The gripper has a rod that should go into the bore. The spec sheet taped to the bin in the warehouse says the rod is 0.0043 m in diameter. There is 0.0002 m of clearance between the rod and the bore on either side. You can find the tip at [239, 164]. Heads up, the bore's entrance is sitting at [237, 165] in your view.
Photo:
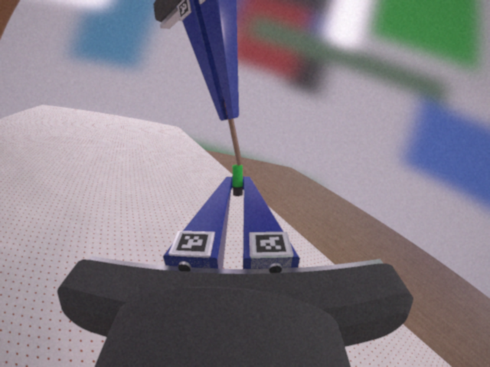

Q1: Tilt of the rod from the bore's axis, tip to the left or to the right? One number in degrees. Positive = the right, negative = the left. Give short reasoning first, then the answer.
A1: Tip at [239, 164]
30 mm back along its center line: [232, 125]
If it were straight, that would be at [239, 125]
The difference has a component of 7.5 px to the left
At about 1.35 px/mm, that's 7.5 / 1.35 = 5.6 mm
Its back end leans asin(5.6 / 30) = 11° that way, so its tip points to the right
So: 11

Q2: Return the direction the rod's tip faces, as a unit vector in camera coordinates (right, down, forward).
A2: [0.19, 0.94, 0.28]

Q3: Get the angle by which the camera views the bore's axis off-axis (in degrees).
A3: 79

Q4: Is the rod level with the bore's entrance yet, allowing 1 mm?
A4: yes

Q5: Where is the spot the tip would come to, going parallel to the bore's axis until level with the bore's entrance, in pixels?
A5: [239, 165]
